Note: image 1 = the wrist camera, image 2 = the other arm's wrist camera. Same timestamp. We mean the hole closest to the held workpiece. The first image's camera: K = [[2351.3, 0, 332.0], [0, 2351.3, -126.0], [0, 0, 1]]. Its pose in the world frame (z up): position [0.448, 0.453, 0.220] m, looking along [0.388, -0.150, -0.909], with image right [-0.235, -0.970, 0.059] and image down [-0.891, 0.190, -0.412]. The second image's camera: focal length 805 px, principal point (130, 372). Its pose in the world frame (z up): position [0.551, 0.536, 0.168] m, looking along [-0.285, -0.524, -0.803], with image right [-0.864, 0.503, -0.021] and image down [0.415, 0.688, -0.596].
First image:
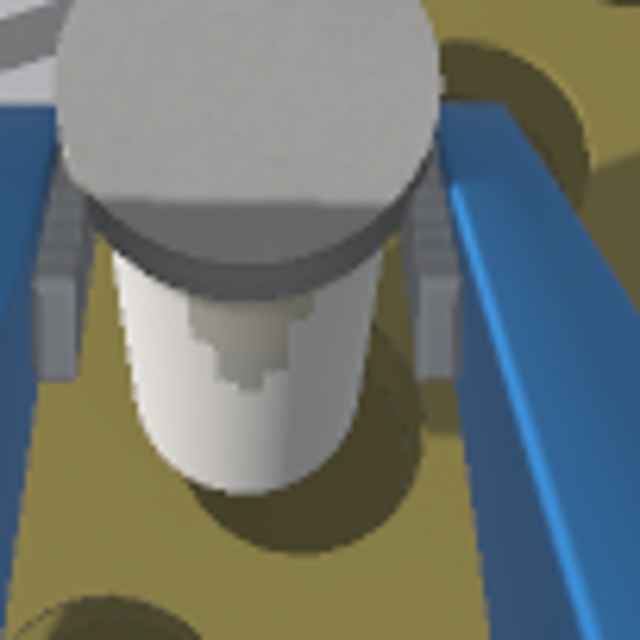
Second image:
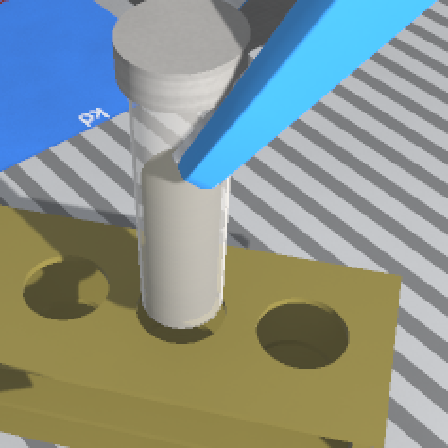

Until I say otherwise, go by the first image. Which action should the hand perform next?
Tilt the held workpiece's back end 3 degrees toward the bottom of the picture, pivoting on its leading end. Shift the held workpiece 4.5 mm to the right and 1.5 mm toward the bottom of the picture. Then push it straight in.
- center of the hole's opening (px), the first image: (300, 425)
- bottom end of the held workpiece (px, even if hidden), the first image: (247, 382)
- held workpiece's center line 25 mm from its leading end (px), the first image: (247, 286)
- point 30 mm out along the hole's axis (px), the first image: (321, 338)
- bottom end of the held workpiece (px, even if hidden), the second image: (182, 299)
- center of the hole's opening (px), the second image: (180, 308)
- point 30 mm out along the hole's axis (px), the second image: (185, 208)
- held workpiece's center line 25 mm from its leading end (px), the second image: (181, 214)
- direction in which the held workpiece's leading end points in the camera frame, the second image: [0.06, 0.56, 0.82]
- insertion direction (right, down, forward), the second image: [0.02, 0.60, 0.80]
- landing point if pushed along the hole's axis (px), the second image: (181, 325)
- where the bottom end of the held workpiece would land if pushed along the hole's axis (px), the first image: (244, 405)

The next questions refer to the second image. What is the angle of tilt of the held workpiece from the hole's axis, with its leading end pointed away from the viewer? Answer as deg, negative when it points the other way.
2
